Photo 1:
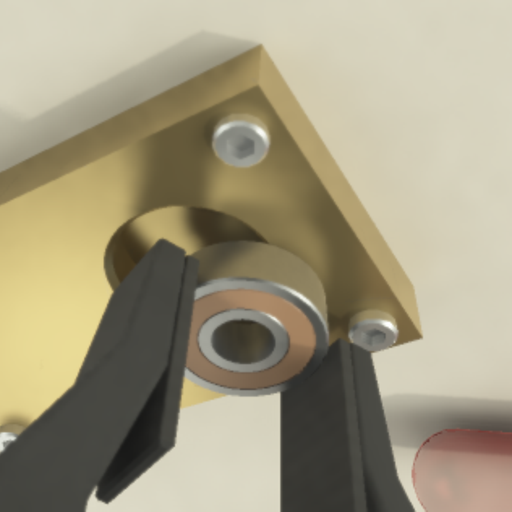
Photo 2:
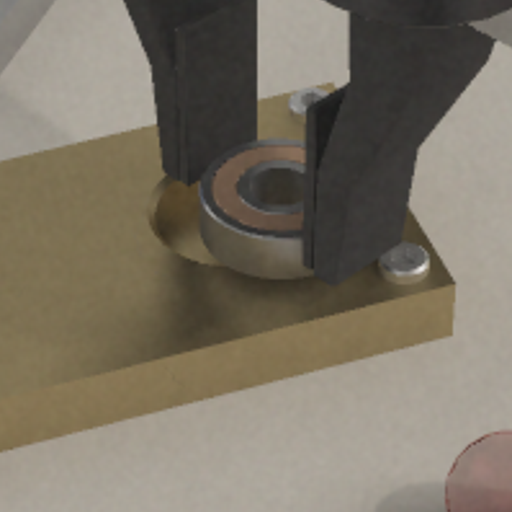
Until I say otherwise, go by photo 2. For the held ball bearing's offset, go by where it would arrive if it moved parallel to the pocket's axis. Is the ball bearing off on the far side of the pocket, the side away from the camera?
No
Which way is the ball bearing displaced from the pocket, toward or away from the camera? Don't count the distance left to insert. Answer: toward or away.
toward
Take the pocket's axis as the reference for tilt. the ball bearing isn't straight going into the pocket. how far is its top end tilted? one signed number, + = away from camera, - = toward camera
+2°
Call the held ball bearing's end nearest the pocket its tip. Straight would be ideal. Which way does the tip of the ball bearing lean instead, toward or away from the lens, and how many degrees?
Toward the lens, 2°
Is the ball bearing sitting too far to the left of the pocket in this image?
No
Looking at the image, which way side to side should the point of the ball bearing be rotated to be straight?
Right
